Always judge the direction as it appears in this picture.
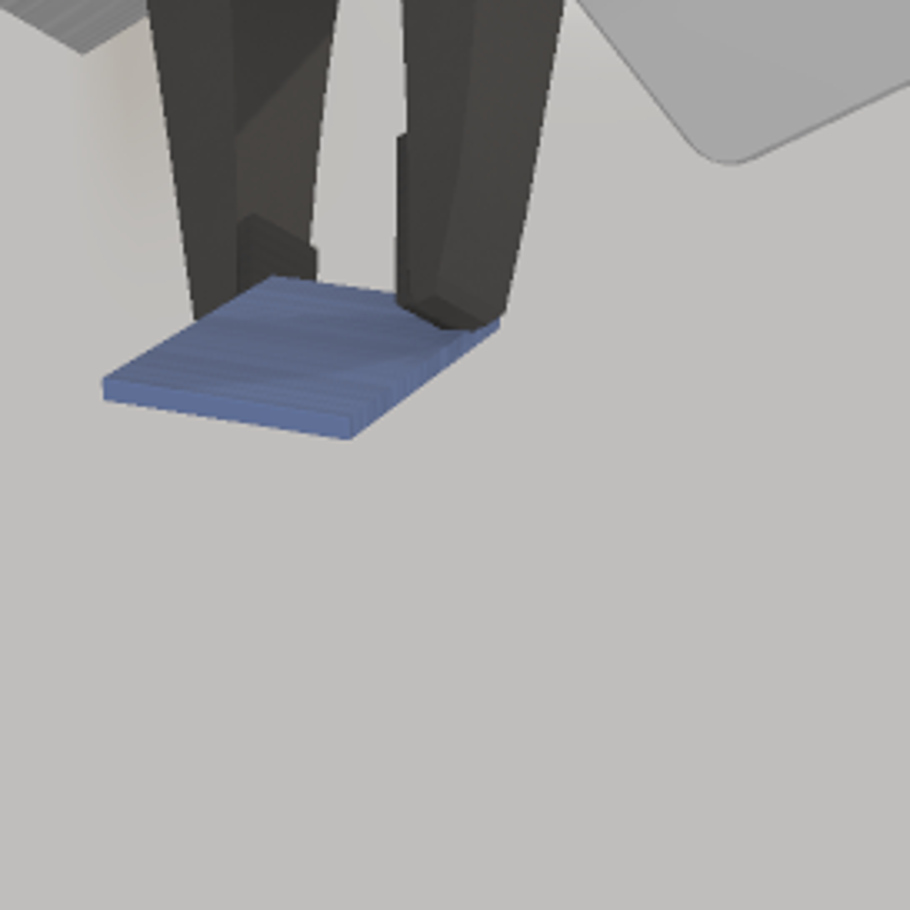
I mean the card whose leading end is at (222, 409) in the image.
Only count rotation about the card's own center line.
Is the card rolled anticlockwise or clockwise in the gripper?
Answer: Clockwise

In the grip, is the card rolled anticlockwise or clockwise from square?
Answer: Clockwise
